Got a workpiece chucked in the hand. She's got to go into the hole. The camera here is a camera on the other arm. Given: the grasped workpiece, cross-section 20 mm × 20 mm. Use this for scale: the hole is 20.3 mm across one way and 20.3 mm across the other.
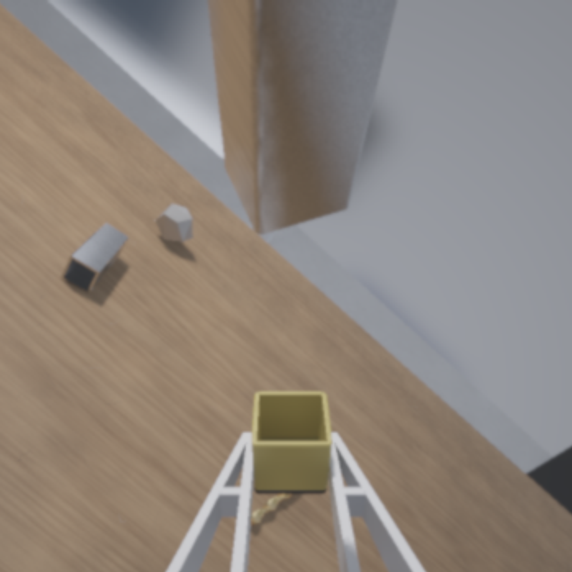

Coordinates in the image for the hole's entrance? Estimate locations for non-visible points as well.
[291, 416]
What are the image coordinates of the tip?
[285, 185]
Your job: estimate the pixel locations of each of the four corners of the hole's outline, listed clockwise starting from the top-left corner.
[258, 394], [322, 394], [327, 441], [256, 441]
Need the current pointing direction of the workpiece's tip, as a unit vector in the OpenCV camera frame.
[-0.03, 0.37, 0.93]
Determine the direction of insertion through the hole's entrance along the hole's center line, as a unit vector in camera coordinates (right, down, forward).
[0.00, 0.76, 0.65]
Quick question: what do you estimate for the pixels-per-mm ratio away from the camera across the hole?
2.3
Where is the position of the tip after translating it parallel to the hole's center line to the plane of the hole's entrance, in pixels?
[283, 416]
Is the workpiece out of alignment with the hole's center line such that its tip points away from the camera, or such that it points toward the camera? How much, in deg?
28 degrees away
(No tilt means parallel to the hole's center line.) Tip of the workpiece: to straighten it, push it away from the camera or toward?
Toward
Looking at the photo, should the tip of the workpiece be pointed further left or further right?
It should be pointed further right.
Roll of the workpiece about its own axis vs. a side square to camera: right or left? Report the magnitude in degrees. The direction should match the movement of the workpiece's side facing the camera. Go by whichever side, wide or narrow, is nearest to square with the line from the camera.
25 degrees right
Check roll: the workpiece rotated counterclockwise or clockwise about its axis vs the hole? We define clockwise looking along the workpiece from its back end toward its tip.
Counterclockwise
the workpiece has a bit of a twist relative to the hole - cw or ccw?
ccw
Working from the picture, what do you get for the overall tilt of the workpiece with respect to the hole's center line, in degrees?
28
